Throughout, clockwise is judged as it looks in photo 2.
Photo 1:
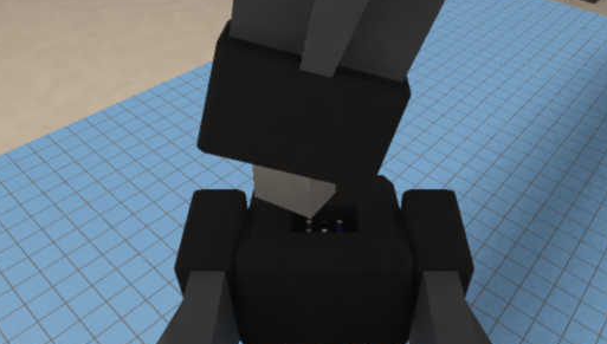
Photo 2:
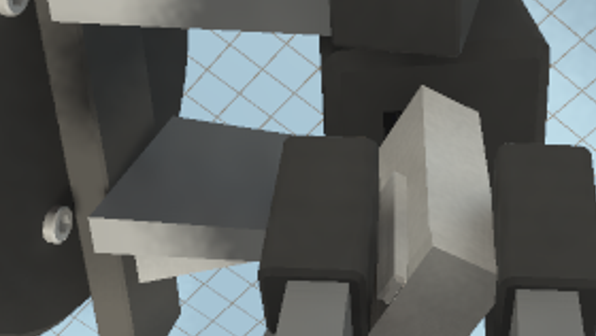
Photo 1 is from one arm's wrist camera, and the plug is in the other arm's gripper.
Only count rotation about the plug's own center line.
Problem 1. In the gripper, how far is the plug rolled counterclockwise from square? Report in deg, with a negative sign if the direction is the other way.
-29

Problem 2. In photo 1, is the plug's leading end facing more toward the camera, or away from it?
Away

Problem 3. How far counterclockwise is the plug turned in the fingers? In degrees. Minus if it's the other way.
-29
